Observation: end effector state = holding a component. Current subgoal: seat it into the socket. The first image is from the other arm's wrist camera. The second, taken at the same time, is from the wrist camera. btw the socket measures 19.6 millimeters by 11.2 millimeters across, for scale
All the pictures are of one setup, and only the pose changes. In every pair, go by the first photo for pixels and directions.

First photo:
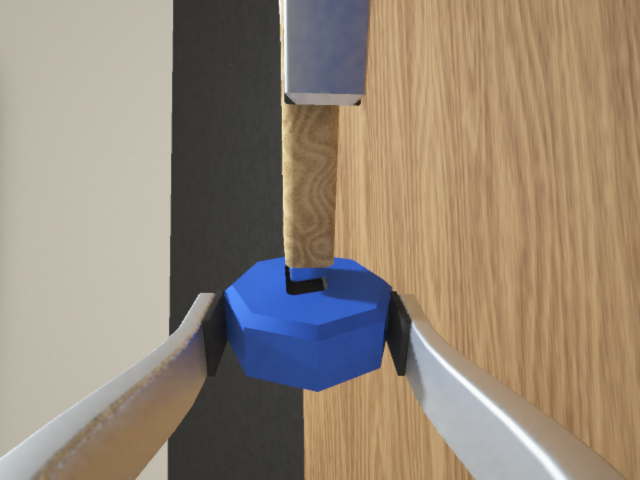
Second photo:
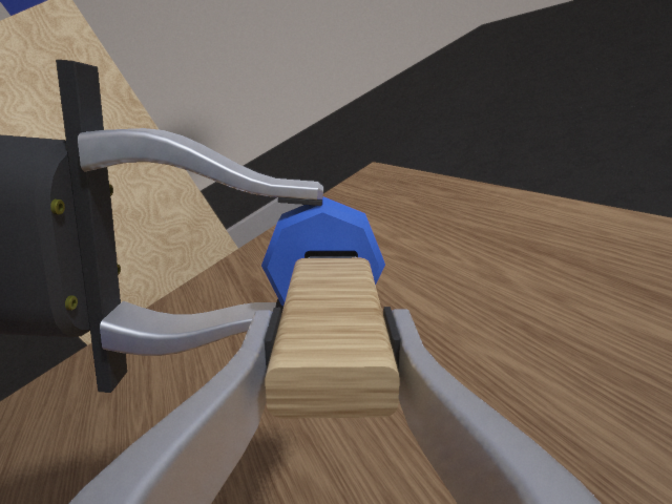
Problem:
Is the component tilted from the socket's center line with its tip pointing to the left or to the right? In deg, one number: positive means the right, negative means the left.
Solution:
0.1
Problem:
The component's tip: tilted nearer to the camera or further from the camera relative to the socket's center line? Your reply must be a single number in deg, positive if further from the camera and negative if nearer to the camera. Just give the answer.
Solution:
0.2
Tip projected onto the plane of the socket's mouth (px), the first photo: (306, 277)
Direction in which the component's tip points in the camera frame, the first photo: [-0.02, 0.94, 0.35]

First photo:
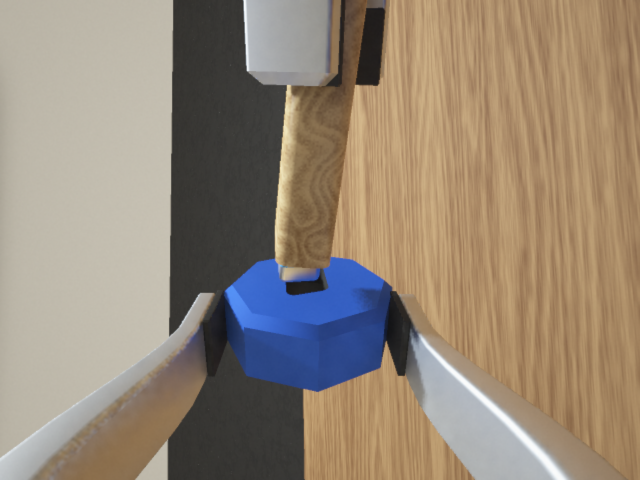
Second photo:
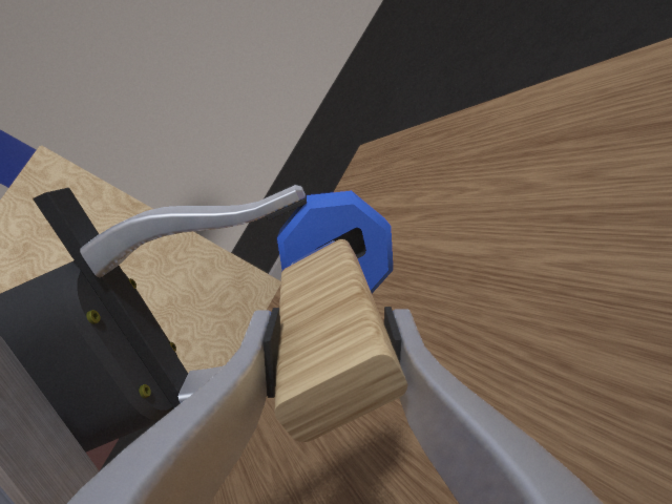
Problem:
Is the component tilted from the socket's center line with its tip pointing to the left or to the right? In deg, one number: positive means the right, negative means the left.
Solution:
-5.7
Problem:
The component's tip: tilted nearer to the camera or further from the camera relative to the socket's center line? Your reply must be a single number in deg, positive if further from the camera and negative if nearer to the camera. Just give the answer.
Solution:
-0.6
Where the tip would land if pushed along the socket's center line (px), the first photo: (297, 293)
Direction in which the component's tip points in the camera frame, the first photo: [-0.12, 0.94, 0.33]

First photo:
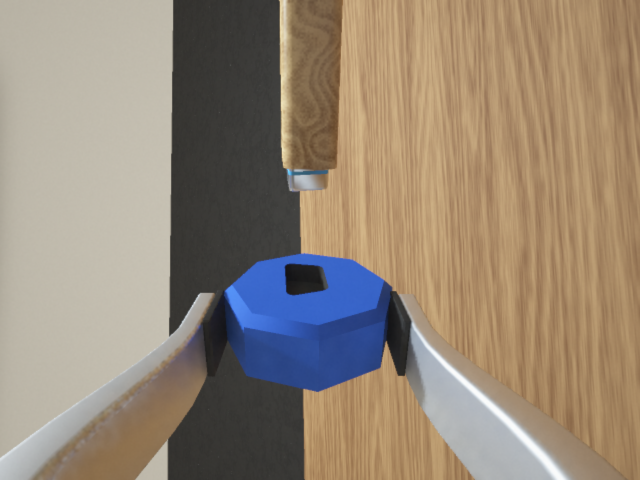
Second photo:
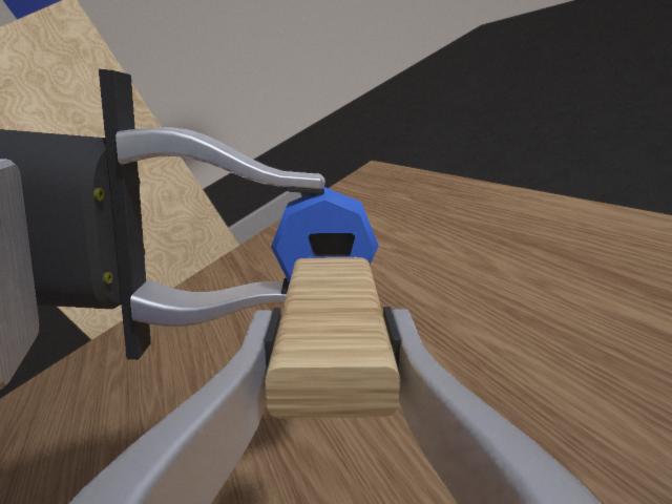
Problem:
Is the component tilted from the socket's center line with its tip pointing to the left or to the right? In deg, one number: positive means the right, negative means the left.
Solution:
0.0
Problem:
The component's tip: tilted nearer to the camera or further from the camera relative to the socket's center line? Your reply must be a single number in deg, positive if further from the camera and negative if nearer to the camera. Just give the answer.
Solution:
0.0
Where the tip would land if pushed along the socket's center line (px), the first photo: (305, 277)
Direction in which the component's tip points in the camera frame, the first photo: [-0.02, 0.94, 0.35]

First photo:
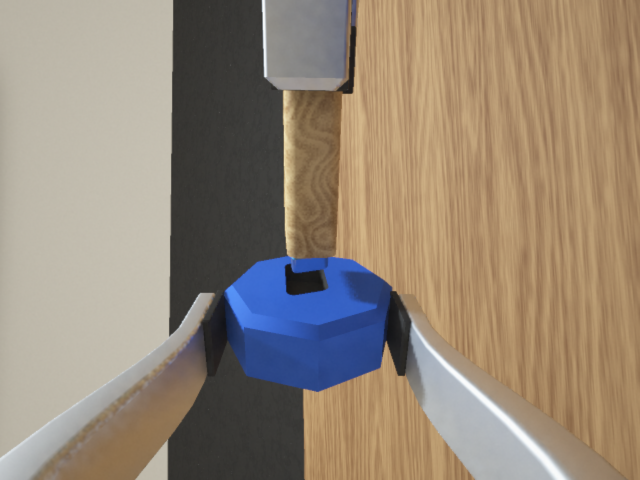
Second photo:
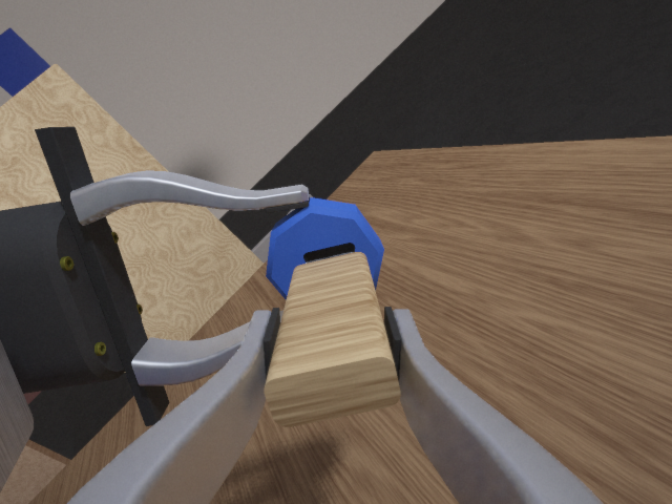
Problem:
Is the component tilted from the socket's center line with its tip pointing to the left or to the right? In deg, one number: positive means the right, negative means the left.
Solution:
0.0
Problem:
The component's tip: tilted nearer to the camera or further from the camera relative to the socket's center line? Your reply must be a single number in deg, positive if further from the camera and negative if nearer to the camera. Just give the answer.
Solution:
0.0
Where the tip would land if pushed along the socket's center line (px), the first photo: (307, 277)
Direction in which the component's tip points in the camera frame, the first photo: [-0.02, 0.94, 0.35]

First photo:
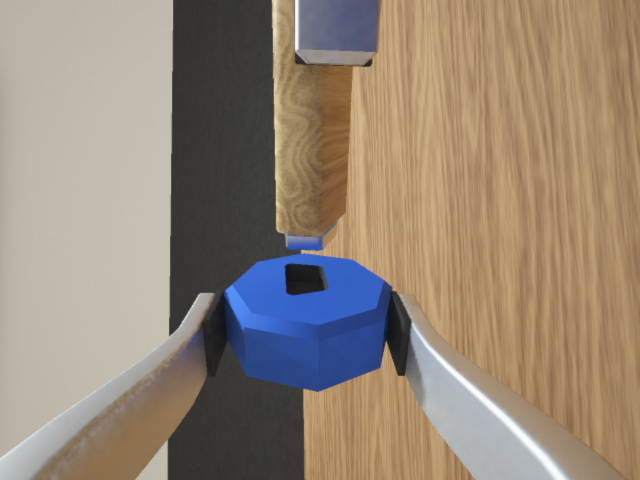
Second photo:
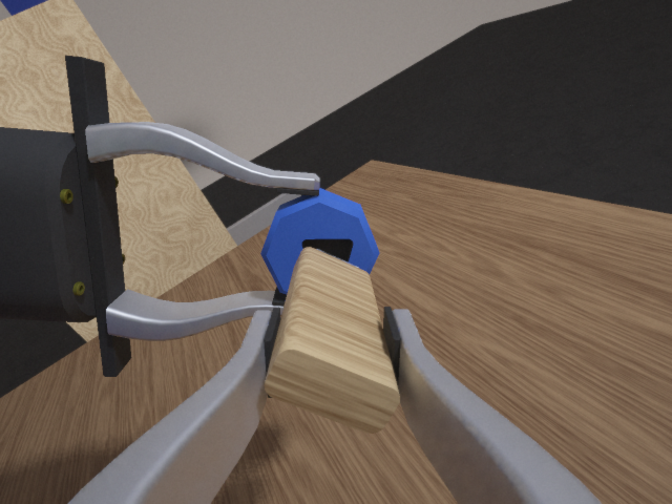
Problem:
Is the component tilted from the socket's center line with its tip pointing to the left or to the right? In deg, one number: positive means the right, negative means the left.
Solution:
0.0
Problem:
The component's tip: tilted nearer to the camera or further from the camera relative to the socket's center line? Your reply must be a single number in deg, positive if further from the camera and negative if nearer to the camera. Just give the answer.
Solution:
0.0
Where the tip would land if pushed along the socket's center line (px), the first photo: (313, 274)
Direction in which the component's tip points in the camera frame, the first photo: [-0.02, 0.94, 0.35]
